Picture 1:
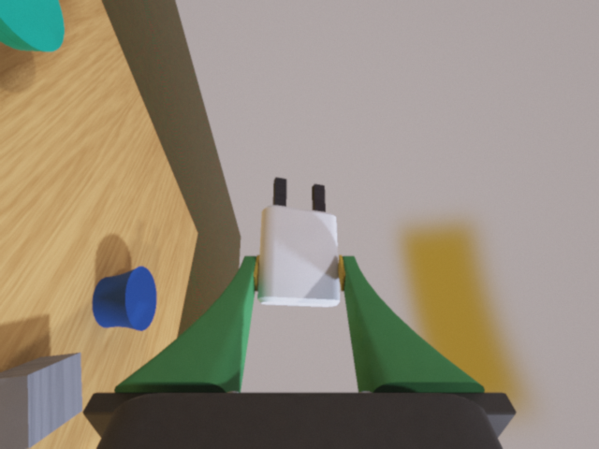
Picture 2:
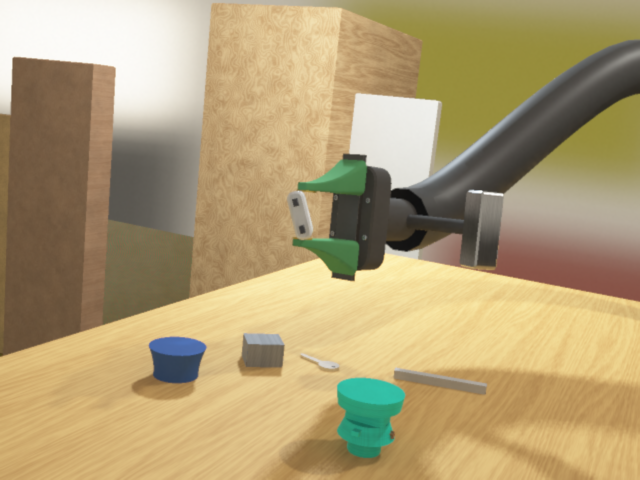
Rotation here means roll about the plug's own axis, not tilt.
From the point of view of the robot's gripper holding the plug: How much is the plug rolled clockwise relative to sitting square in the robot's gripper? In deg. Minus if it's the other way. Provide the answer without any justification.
19
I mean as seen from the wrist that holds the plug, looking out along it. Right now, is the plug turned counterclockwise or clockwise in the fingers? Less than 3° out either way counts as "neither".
clockwise
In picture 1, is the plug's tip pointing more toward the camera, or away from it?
away
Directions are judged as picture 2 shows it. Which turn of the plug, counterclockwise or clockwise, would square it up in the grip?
clockwise
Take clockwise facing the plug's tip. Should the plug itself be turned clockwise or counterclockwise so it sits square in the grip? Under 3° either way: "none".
clockwise
